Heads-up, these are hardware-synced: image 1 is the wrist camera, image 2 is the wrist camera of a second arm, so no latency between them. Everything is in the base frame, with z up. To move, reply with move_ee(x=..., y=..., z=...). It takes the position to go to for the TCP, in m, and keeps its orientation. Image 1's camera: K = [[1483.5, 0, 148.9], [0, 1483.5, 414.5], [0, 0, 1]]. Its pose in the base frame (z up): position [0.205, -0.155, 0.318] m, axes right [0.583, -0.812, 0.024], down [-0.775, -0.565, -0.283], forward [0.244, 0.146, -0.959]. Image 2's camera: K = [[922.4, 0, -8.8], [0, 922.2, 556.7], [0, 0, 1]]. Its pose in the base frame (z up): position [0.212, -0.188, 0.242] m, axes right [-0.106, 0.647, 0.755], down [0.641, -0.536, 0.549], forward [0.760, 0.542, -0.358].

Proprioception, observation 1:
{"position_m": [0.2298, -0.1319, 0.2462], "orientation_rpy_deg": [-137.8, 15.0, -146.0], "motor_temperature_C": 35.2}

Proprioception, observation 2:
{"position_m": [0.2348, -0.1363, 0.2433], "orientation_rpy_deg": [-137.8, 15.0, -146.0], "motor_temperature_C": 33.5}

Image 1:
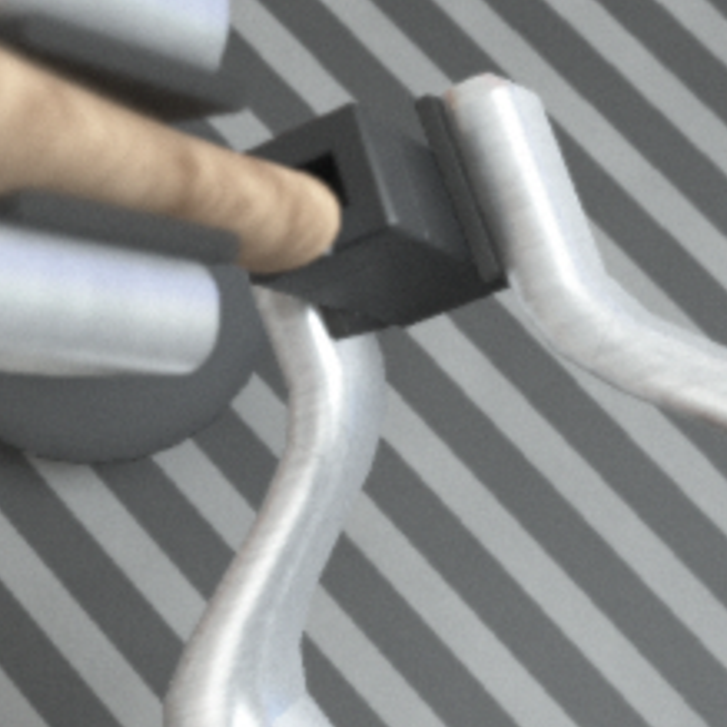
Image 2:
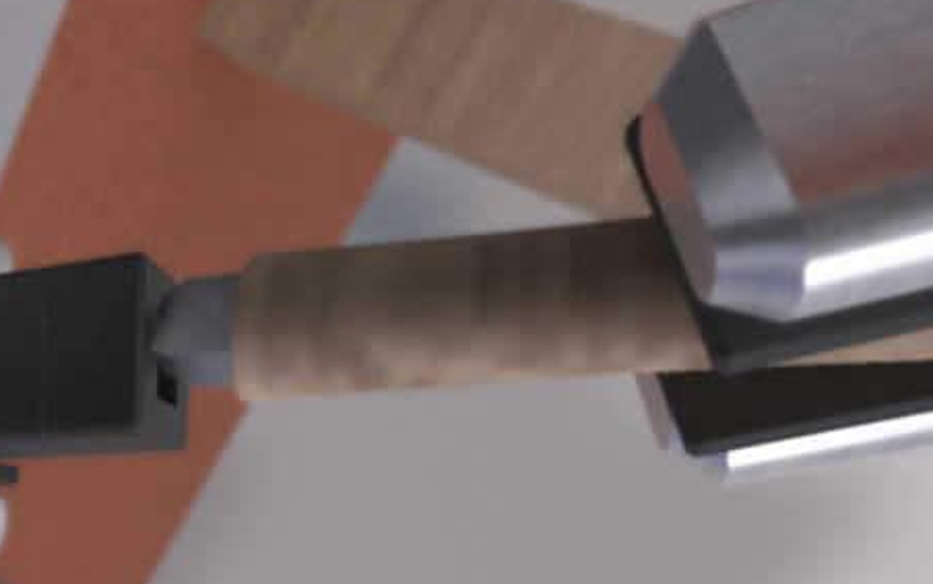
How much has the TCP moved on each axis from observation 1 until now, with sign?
[0.0050, -0.0044, -0.0029]

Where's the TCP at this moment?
[0.2348, -0.1363, 0.2433]

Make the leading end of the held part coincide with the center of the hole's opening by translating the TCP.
move_ee(x=0.2371, y=-0.1348, z=0.2434)
